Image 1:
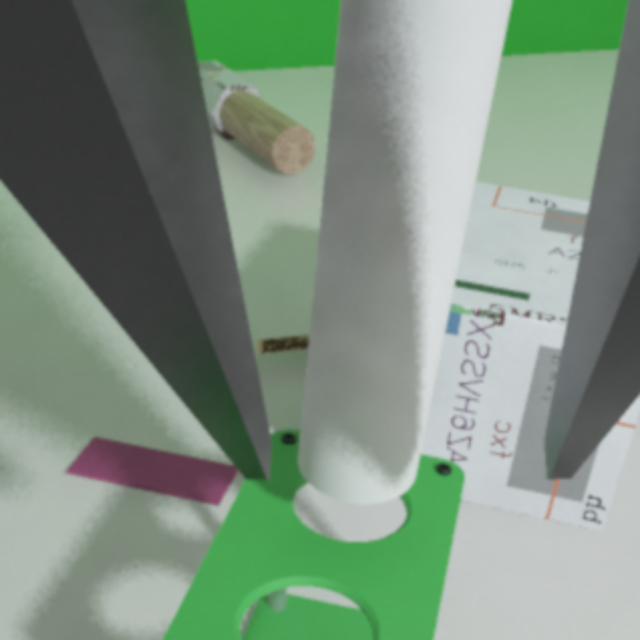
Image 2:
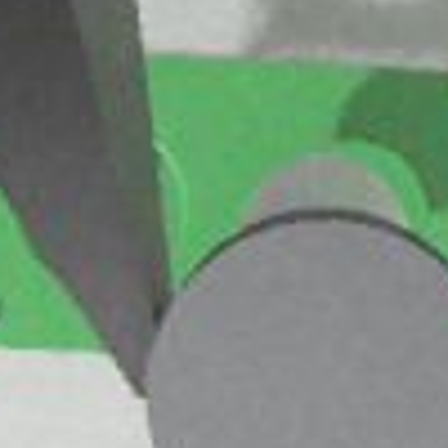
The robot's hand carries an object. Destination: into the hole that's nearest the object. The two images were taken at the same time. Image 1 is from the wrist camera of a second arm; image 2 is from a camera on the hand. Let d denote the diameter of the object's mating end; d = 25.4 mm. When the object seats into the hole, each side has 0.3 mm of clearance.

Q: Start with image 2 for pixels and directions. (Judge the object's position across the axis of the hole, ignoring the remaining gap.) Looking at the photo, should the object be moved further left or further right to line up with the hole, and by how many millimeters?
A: Further right, 6.4 mm
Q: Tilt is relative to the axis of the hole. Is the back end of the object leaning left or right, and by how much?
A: Left, 6°
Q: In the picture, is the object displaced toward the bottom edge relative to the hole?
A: Yes
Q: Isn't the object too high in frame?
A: No
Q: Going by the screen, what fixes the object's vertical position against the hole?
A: Bring it higher
